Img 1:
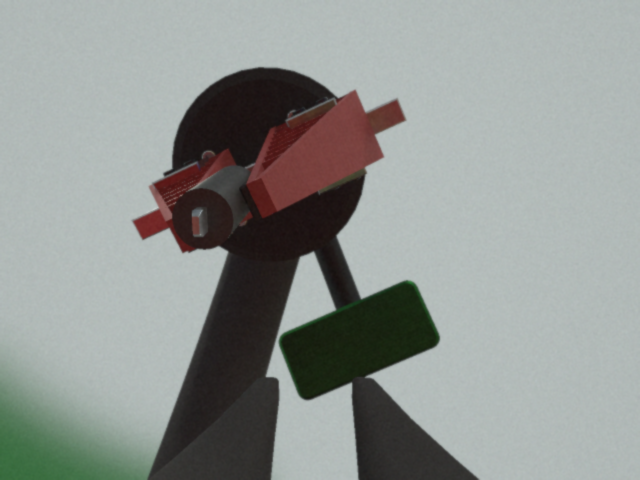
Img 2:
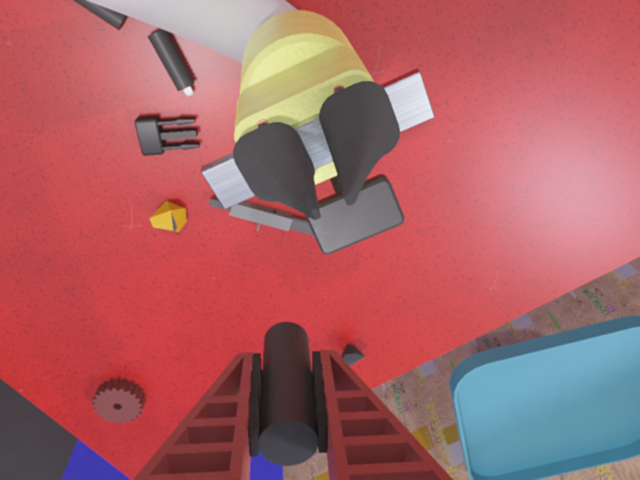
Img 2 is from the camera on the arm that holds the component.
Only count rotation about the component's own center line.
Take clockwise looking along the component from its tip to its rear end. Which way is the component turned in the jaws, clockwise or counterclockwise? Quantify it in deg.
24° clockwise
